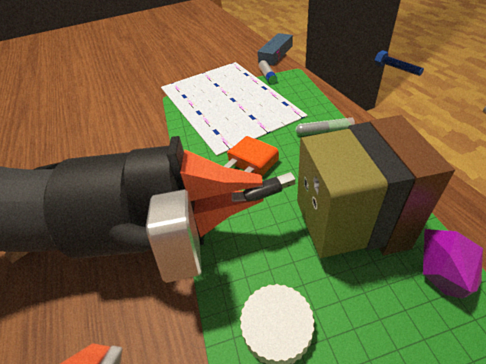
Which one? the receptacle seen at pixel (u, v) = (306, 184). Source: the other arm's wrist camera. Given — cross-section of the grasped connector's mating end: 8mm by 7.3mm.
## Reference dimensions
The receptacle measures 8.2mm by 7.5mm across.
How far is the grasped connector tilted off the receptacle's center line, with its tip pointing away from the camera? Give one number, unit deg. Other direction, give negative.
7

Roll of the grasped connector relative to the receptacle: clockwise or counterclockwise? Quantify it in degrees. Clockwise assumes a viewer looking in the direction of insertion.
Unclear from this view: somewhere between 6° clockwise and 38° counterclockwise. A closer look or another angle would help.

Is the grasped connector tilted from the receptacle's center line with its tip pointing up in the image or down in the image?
Up

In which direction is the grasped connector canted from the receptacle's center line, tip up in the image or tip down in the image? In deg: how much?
Up, 8°

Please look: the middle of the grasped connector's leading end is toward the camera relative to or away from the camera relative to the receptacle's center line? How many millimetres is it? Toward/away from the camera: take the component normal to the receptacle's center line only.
Can't tell exactly from this view: probably between 2.0 mm toward and 11.0 mm away. I'd look again from closer, or from another side.
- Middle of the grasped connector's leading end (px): (293,178)
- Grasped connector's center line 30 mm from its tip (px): (257,191)
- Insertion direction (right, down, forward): [0.98, -0.19, 0.10]
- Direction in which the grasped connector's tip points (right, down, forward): [0.92, -0.32, 0.22]
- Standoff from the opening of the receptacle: 7.6 mm
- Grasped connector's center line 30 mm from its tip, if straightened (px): (254,186)
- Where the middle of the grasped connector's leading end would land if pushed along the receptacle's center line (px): (302,176)
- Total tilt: 11°
